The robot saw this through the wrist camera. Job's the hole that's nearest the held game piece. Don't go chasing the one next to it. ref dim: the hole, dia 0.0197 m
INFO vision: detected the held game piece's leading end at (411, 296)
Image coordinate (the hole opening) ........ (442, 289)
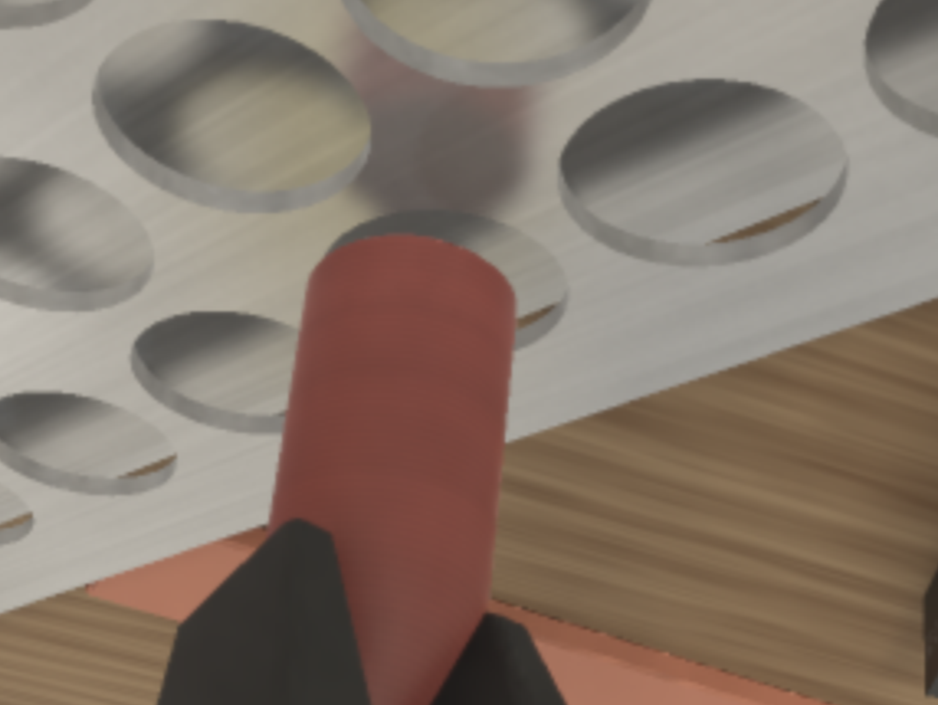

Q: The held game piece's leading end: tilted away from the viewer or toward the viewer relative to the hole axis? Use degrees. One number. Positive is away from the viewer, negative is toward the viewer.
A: 0.0
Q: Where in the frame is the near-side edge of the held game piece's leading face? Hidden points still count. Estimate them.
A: (418, 235)
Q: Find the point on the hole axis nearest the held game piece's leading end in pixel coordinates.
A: (435, 353)
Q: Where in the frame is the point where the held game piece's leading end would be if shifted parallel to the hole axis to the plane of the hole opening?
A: (420, 230)
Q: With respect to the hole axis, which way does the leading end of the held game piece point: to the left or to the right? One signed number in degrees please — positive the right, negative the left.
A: 0.0
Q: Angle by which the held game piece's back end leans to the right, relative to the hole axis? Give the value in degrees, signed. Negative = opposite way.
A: 0.0
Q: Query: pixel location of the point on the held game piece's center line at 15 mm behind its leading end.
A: (389, 474)
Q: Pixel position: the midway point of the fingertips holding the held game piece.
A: (353, 615)
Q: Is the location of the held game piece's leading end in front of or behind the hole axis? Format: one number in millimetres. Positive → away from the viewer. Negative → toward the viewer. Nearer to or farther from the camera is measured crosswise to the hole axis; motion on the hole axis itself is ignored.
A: -7.1
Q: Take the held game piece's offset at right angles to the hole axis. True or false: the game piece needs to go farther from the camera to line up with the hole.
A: True
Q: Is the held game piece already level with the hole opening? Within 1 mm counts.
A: no
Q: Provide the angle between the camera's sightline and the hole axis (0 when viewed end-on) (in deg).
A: 54.3
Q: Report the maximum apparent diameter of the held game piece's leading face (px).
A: 197
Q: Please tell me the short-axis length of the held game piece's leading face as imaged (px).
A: 115
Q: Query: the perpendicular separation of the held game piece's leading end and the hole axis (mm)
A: 7.5
